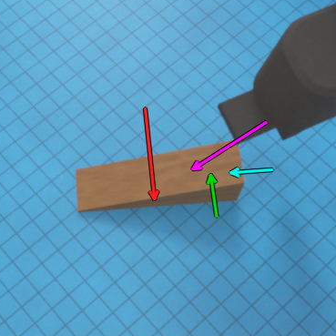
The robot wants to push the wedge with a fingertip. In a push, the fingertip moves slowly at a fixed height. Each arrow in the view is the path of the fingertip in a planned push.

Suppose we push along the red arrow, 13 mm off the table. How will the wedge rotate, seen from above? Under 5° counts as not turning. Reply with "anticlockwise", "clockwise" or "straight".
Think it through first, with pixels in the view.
The push goes from [145, 108] to [154, 198].
In the view, it goes mostly down.
The center of mass is at [178, 177].
The push's line passes left of the center of mass.
Pushing down, left of the center of mass, turns it counterclockwise.
Answer: anticlockwise
